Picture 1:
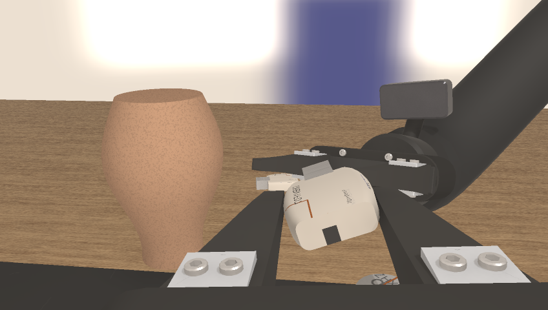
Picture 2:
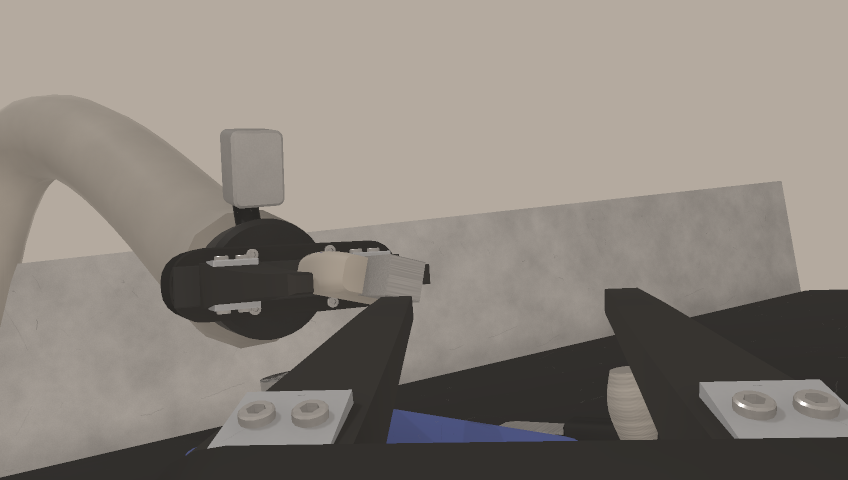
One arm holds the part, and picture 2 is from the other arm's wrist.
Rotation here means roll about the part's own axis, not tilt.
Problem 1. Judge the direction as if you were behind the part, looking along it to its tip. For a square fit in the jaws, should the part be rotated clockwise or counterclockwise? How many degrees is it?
14.5° clockwise
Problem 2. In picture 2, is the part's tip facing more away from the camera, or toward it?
toward
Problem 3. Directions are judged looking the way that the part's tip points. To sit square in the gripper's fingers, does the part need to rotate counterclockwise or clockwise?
clockwise
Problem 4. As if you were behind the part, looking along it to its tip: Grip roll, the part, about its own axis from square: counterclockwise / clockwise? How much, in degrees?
14.5° counterclockwise
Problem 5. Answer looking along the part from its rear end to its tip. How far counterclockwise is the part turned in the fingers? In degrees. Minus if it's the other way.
+14.5
